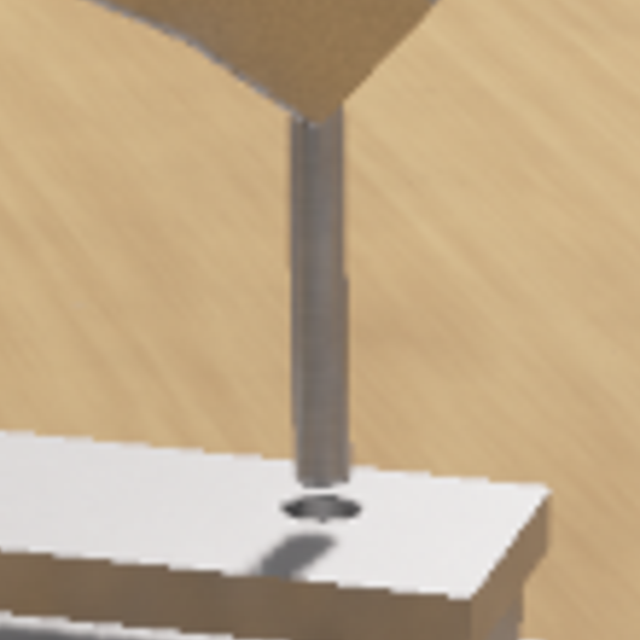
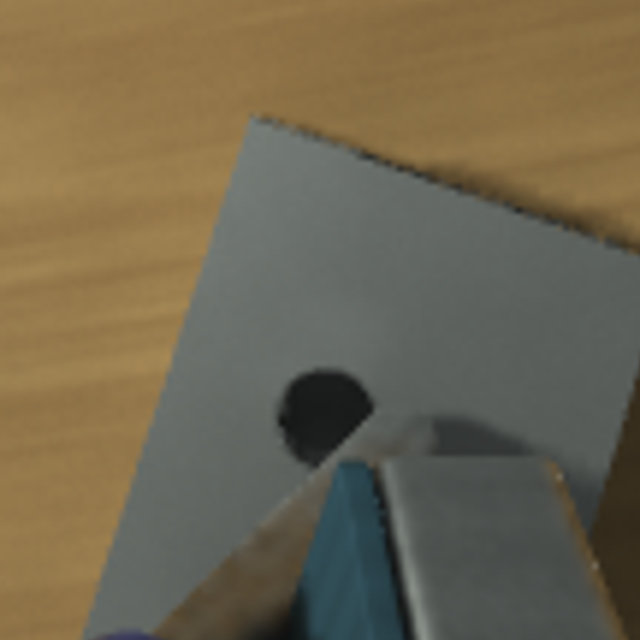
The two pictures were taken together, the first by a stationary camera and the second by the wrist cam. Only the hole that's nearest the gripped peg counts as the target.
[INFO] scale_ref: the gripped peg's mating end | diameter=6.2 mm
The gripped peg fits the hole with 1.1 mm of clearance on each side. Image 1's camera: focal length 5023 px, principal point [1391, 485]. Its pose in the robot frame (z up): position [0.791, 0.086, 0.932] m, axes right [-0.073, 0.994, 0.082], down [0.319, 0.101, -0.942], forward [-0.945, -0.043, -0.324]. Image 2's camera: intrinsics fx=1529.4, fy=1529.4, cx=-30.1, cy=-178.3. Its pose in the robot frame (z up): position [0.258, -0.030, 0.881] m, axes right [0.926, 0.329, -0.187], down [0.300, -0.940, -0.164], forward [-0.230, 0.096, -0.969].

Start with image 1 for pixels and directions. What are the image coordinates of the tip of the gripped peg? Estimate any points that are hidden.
[322, 486]

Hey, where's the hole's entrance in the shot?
[322, 508]

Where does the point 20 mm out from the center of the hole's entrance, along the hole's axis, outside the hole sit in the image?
[324, 337]

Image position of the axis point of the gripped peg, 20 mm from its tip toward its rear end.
[319, 304]

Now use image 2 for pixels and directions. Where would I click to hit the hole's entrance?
[328, 422]

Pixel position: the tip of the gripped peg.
[402, 442]

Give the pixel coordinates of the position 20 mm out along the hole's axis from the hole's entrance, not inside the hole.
[339, 480]

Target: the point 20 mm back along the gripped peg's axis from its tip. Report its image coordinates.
[349, 504]

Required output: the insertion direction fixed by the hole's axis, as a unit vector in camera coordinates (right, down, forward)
[0.19, 0.16, 0.97]

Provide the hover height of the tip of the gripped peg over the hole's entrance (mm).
5

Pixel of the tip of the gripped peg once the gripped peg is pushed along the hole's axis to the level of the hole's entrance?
[398, 430]

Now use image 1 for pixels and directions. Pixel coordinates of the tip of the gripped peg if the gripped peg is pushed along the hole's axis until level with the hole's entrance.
[321, 526]

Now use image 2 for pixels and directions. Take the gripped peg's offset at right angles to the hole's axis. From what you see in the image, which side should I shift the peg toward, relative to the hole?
The left

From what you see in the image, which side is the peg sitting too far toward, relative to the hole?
The right

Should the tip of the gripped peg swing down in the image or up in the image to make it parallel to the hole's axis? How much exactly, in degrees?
1° down

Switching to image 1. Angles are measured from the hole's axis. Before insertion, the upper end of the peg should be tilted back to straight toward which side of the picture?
Right

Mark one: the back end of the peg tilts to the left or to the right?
left

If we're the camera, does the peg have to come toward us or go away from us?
away from us

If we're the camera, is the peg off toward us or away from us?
toward us
